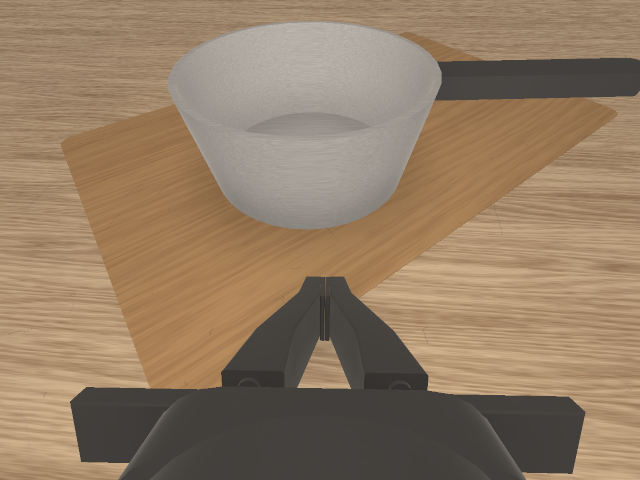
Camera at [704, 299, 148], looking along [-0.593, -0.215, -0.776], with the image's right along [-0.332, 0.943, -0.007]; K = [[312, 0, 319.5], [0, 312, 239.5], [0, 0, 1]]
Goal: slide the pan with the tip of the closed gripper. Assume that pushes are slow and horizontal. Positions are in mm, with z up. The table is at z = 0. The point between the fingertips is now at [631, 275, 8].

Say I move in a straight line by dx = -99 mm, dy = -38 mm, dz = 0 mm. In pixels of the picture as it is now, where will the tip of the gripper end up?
[319, 164]

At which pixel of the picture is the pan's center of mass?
[318, 130]

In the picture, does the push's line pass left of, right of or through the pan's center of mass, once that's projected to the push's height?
Through it

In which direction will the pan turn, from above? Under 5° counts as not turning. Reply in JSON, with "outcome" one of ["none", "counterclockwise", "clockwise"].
{"outcome": "none"}
